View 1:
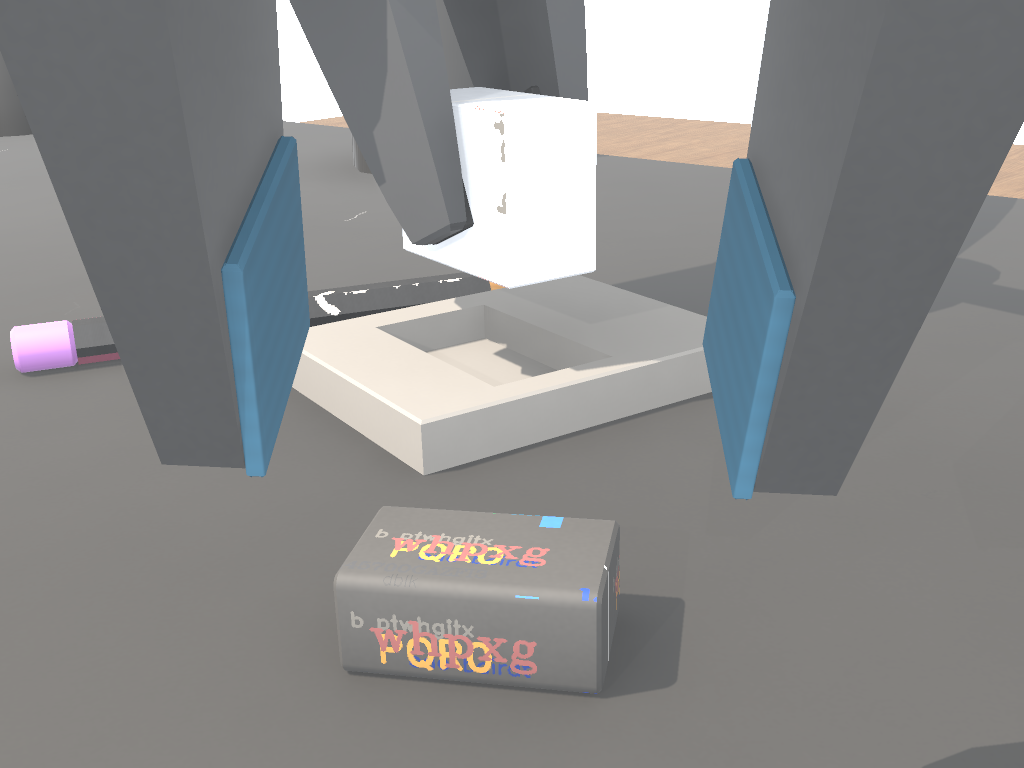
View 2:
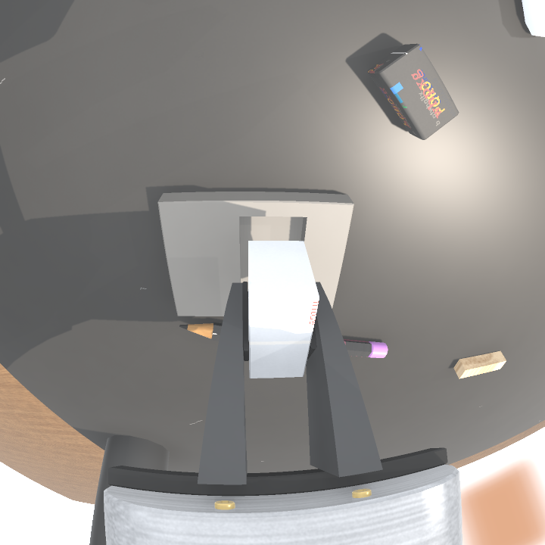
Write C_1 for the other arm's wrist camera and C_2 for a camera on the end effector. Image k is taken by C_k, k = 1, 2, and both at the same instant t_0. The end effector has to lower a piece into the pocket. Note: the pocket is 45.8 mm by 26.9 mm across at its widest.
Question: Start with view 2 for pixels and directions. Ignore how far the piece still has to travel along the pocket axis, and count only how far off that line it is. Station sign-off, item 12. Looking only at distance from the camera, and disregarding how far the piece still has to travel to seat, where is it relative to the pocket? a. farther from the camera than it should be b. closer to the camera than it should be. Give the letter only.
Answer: b
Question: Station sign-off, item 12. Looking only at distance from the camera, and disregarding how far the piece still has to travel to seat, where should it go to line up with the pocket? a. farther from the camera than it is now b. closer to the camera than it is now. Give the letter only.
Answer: a
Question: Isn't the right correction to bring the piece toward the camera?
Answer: No
